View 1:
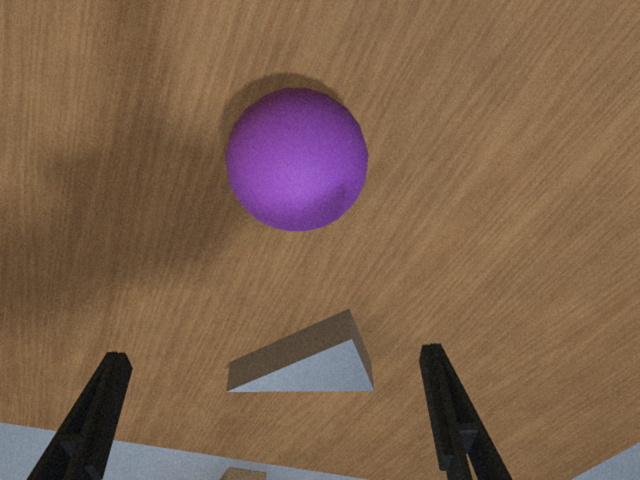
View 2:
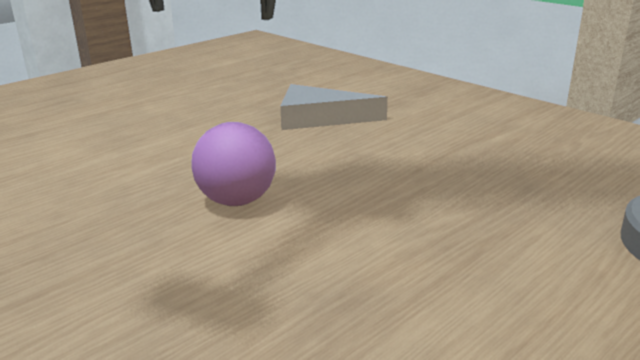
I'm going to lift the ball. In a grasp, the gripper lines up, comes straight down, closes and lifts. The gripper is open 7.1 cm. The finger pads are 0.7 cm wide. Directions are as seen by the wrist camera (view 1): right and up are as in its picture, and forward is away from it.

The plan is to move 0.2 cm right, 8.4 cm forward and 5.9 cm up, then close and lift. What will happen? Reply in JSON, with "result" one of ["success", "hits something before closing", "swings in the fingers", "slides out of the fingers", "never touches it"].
{"result": "success"}
